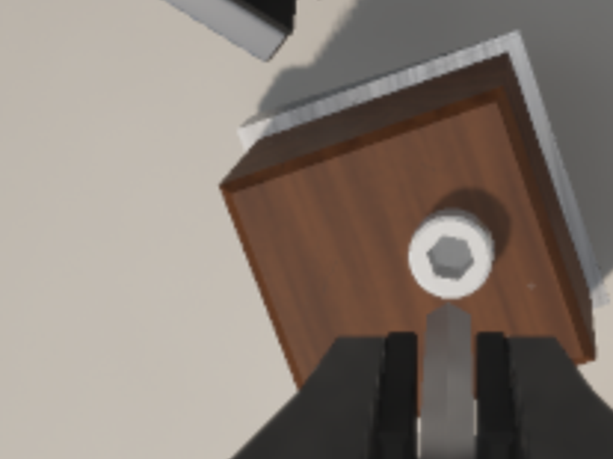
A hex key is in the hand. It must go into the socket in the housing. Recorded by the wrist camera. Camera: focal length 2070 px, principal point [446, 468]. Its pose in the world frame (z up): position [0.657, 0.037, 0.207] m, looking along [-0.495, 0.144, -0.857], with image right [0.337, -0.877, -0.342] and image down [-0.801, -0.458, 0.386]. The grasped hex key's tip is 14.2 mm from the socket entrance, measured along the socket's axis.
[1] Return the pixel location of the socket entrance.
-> [450, 257]

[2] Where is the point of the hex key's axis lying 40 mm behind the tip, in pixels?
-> [447, 453]

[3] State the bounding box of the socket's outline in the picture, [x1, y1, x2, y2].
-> [427, 235, 473, 280]

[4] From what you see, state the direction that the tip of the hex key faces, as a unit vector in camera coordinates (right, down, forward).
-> [0.00, -0.28, 0.96]

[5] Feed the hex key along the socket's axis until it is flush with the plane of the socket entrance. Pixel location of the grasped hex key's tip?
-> [455, 289]

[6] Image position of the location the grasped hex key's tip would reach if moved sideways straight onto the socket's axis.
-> [443, 292]

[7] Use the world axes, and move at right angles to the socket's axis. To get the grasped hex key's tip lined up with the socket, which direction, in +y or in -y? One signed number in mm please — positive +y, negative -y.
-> 2

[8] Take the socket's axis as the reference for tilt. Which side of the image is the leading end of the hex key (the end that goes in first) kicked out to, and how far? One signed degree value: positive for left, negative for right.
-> 2°

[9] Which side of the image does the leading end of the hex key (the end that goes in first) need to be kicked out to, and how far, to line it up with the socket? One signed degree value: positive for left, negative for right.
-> -2°

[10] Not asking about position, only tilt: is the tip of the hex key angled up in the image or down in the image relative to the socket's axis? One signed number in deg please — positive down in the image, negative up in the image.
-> 1

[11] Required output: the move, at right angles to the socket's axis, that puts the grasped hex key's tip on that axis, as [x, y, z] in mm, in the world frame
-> [2.6, 1.5, -0.2]

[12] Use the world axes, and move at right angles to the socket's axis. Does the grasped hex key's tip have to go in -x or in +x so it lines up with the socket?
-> +x

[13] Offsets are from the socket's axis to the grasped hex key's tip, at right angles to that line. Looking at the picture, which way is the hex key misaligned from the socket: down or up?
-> Down

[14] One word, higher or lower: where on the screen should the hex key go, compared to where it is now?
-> higher

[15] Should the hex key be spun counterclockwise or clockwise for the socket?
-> Counterclockwise

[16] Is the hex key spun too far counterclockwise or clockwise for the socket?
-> Clockwise

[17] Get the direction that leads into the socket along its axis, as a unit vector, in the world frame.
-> [-0.21, 0.24, -0.95]

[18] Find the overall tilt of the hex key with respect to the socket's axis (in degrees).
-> 3°
